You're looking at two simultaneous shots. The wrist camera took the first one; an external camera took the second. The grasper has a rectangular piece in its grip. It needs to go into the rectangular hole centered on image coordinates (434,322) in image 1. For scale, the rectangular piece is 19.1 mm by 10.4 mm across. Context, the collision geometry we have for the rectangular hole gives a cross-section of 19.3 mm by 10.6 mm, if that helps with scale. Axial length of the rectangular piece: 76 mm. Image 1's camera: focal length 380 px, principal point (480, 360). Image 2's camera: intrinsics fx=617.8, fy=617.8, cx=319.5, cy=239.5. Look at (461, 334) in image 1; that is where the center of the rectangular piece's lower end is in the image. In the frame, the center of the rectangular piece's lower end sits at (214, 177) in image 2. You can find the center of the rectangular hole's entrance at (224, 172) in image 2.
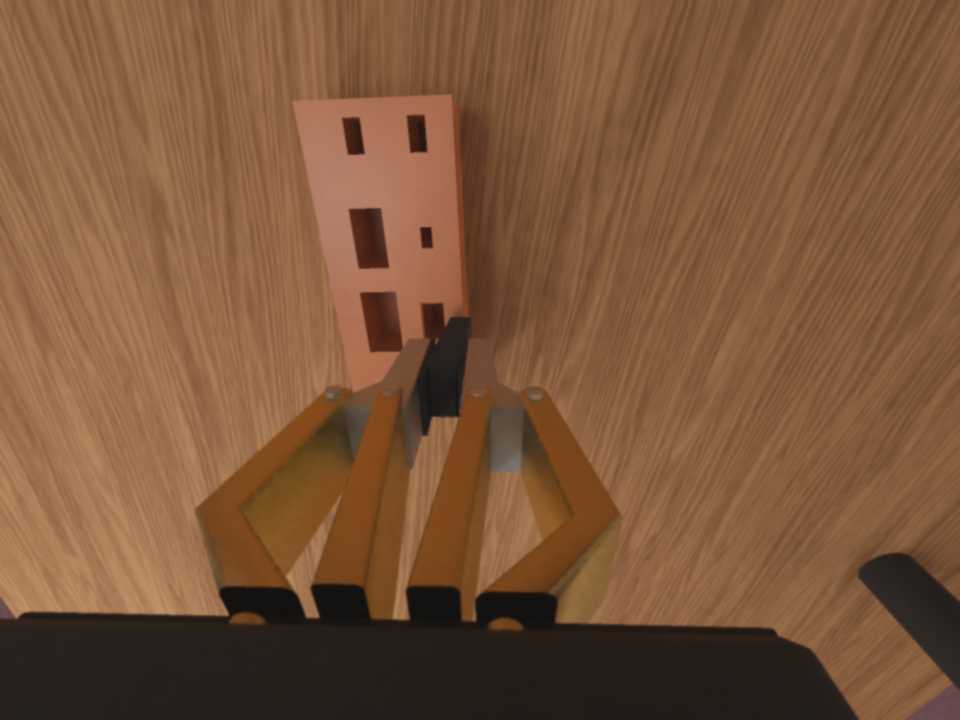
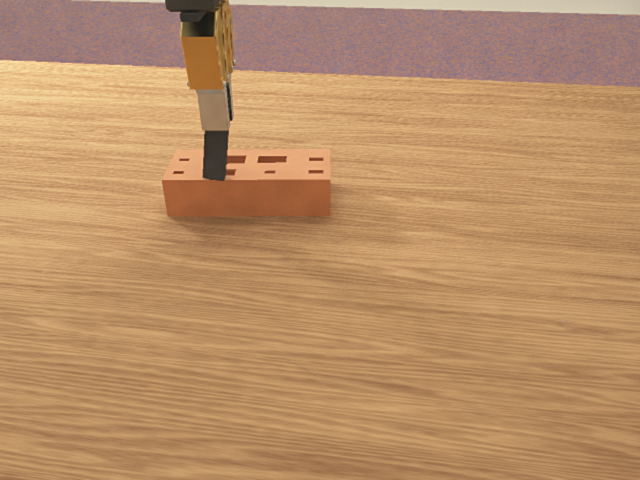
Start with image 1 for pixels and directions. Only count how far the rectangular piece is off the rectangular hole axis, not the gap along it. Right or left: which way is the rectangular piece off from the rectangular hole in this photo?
It's off to the right.

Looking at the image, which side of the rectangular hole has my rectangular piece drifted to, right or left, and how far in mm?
Right, 15.1 mm

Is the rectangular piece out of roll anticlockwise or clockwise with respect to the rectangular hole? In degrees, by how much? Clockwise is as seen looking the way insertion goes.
clockwise, 1 deg

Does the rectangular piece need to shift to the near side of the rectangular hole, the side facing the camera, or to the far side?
near

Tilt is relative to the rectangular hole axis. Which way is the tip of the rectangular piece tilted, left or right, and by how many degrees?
Right, 3 degrees

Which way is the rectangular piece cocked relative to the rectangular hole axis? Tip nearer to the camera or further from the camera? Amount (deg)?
further, 8 deg

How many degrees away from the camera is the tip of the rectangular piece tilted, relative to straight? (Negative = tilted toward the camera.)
8°
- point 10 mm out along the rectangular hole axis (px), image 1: (431, 329)
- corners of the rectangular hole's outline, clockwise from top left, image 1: (421, 304), (443, 303), (445, 339), (425, 339)
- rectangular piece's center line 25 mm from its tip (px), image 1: (457, 348)
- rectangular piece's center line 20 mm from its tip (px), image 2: (215, 157)
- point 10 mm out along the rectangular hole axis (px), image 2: (223, 162)
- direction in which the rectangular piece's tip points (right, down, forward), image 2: [-0.14, 0.83, 0.54]
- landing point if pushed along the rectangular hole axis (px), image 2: (214, 179)
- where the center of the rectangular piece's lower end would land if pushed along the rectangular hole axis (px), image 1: (461, 333)
